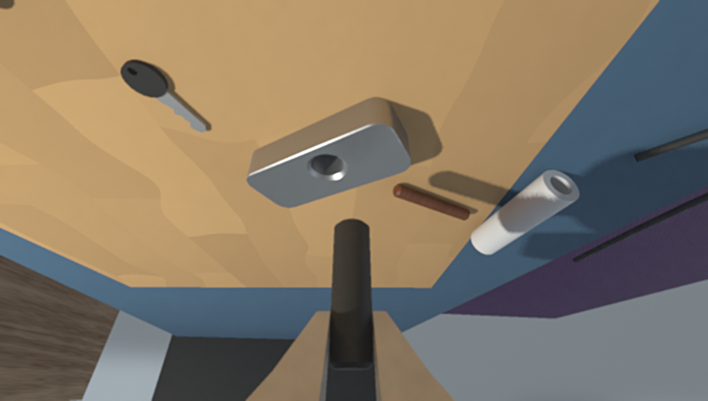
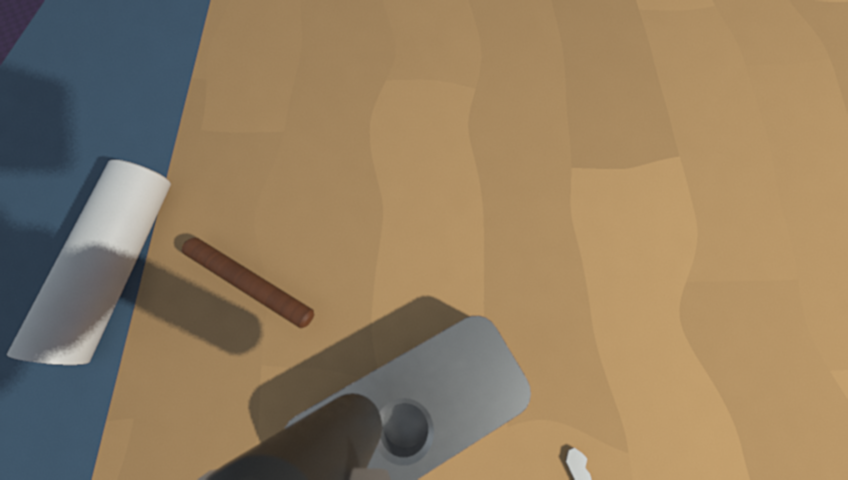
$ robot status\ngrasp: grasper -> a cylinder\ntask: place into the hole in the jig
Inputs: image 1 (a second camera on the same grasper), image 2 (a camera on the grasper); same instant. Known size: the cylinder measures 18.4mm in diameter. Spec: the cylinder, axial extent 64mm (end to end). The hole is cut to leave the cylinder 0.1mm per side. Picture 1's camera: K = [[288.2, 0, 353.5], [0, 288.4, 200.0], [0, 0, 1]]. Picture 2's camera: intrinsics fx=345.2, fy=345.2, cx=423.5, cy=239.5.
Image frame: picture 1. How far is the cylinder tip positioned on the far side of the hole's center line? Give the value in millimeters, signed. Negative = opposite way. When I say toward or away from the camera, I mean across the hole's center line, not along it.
7.1

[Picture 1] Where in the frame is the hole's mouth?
x=327, y=168

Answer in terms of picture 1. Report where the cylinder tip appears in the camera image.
x=351, y=225

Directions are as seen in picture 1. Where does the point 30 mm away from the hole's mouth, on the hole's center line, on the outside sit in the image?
x=324, y=215

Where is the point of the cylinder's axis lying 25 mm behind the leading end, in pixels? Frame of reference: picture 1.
x=351, y=272

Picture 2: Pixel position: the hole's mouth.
x=403, y=431

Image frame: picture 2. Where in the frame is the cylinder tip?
x=351, y=426

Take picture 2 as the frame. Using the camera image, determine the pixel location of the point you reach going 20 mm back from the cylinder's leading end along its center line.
x=335, y=444

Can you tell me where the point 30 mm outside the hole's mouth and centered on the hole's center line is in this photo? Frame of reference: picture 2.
x=398, y=455

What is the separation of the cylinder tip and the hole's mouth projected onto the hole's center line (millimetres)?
31.5

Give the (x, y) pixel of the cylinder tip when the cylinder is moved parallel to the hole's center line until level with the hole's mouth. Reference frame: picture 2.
x=368, y=407

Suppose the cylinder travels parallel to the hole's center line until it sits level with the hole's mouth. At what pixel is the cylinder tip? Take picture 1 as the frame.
x=352, y=176

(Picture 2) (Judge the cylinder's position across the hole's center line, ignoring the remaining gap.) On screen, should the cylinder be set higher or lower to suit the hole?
lower
